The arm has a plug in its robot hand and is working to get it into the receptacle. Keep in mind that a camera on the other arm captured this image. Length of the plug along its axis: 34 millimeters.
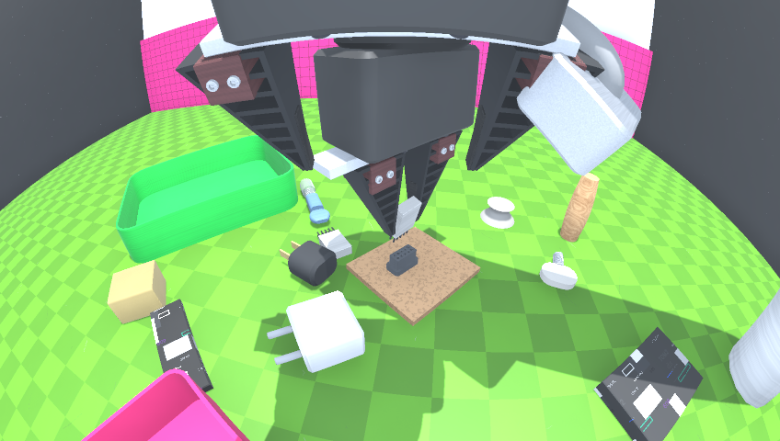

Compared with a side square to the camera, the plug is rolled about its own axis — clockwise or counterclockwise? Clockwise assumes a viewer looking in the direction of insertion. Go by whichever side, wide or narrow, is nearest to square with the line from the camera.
clockwise
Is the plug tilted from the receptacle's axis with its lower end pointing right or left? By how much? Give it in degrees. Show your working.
Lower end at (398, 235)
30 mm back along its center line: (407, 208)
If it were straight, that would be at (400, 200)
The difference has a component of 7.4 px right
At about 1.48 px/mm, that's 7.4 / 1.48 = 5.0 mm
Its upper end leans asin(5.0 / 30) = 10° that way, so its lower end points left
=> left, 10°
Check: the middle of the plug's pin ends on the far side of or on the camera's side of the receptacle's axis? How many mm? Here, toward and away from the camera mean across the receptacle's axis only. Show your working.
Lower end at (398, 235), receptacle at (403, 252)
Gap along the axis ≈ 8.1 mm
Pushed straight in, it lands at (398, 244)
Its miss has a component of 8.0 px away from the camera
Scale that way ≈ 0.86 px/mm
Offset = 8.0 / 0.86 = 9.3 mm
=> far side, 9.3 mm
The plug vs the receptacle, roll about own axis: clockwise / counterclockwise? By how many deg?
counterclockwise, 3°
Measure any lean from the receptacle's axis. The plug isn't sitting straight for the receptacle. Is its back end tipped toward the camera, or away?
Toward
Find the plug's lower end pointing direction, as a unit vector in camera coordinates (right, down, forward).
[-0.17, 0.63, 0.76]
